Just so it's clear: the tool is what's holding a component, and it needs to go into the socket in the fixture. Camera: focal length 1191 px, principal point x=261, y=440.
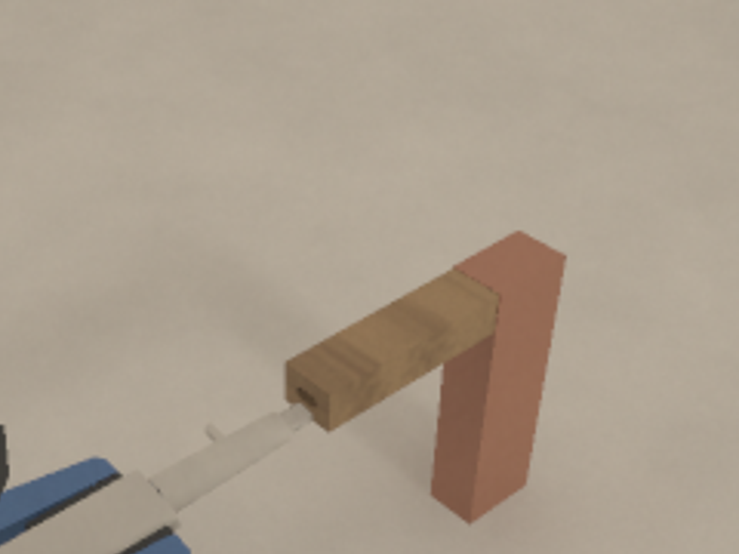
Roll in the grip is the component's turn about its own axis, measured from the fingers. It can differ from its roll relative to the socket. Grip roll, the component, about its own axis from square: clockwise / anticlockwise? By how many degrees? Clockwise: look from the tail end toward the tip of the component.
Unclear from this view: probably between 40 degrees clockwise and 15 degrees anticlockwise. A closer look or another angle would help.
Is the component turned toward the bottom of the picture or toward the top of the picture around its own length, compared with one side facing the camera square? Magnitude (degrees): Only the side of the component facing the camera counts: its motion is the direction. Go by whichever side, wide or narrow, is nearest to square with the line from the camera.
Unclear from this view: somewhere between 65 degrees up and 10 degrees up. I'd look again from closer, or from another side.
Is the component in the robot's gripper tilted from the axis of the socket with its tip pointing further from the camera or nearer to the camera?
Nearer
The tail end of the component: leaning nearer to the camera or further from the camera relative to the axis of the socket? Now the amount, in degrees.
5 degrees further
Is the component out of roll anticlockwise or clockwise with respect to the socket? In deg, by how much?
Hard to tell from this view: somewhere between 23 degrees clockwise and 32 degrees anticlockwise. A closer look or another angle would help.
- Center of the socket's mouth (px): x=306, y=397
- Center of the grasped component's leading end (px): x=305, y=411
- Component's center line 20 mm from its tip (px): x=210, y=467
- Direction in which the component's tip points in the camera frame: [0.80, -0.47, 0.38]
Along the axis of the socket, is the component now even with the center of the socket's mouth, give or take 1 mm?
Yes
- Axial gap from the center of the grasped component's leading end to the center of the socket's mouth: 0.2 mm
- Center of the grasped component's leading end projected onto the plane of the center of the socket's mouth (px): x=306, y=411
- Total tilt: 5 degrees
